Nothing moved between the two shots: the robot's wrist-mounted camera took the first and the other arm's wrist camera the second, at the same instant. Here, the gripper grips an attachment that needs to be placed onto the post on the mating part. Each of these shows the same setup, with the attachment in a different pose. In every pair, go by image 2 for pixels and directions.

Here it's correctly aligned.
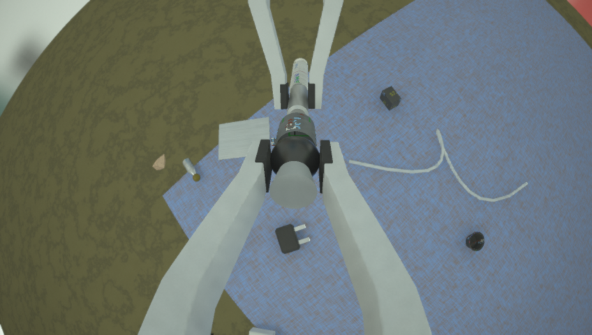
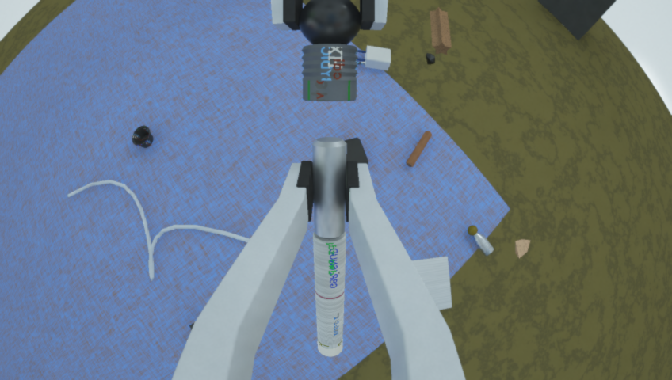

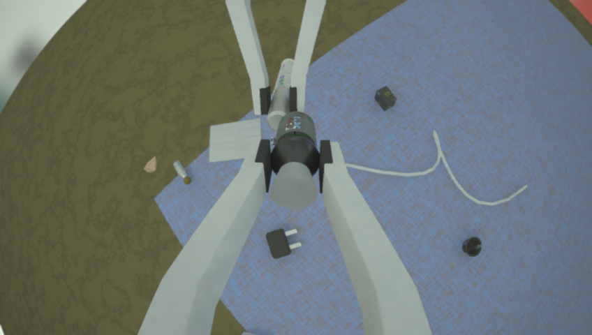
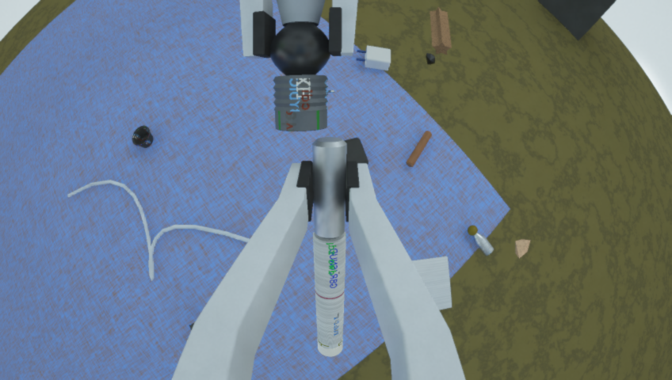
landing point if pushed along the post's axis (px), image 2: (301, 139)
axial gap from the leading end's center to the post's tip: 6 mm
